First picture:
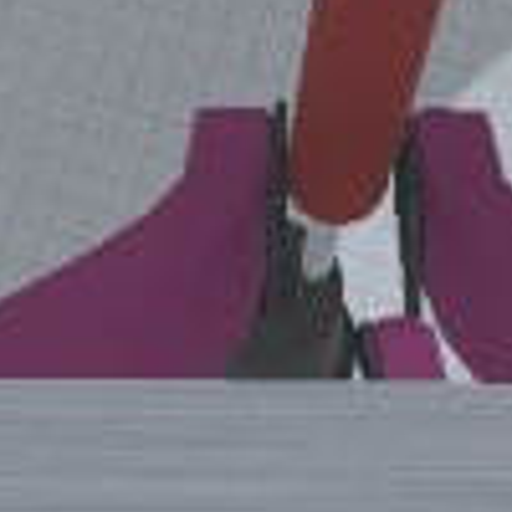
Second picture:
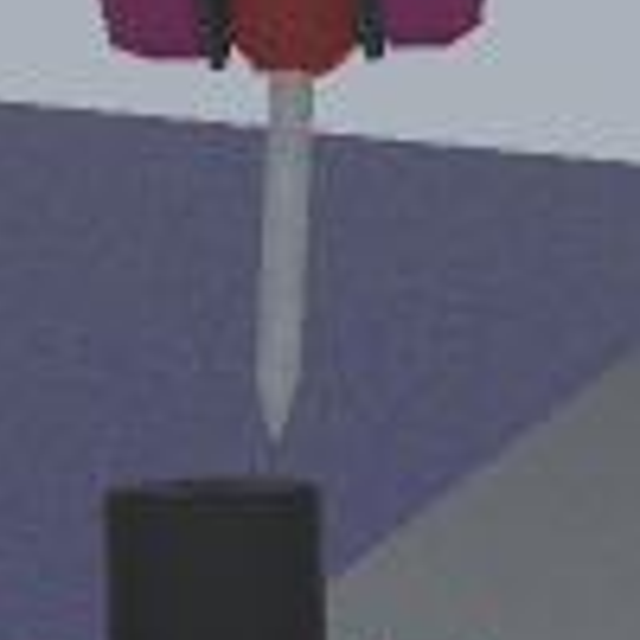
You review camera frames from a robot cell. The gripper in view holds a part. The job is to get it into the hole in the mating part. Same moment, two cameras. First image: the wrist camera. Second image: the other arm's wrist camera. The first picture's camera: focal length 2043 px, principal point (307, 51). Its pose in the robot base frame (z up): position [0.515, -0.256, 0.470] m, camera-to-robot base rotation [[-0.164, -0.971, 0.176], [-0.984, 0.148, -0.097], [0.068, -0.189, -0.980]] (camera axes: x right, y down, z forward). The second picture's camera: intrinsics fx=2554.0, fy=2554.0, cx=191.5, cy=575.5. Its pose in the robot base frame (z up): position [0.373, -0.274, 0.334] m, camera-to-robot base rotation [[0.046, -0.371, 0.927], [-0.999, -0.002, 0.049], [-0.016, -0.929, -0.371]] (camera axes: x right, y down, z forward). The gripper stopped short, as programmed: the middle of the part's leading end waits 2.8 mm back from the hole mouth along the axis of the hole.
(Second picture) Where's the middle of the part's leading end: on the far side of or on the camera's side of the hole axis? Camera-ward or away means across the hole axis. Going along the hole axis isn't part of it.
Camera's side

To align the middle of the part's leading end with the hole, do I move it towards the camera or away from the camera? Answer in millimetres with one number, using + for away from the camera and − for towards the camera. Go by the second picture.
1.0

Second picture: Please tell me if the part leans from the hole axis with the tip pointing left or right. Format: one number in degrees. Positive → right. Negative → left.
-4

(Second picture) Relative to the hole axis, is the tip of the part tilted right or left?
Left
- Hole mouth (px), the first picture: (267, 287)
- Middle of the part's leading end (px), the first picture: (312, 278)
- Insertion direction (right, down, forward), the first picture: [0.00, 0.43, 0.90]
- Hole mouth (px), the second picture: (212, 485)
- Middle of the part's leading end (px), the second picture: (274, 441)
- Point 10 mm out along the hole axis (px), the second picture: (207, 330)
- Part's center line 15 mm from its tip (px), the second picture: (285, 206)
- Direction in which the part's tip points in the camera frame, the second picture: [-0.04, 0.99, 0.13]
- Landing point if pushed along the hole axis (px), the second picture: (275, 484)
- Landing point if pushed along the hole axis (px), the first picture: (312, 288)
